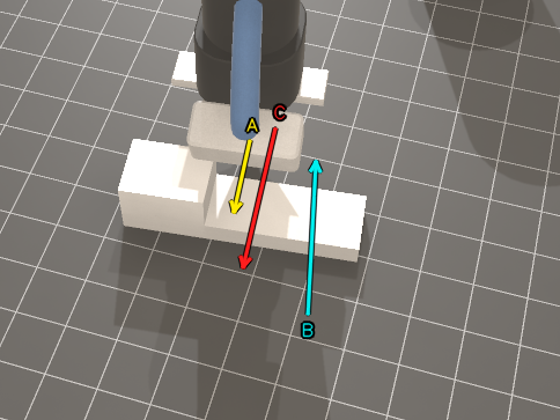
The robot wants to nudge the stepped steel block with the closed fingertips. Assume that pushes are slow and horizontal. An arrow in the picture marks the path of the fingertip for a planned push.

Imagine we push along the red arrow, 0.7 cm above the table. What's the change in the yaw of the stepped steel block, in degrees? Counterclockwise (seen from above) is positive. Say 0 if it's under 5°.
-49
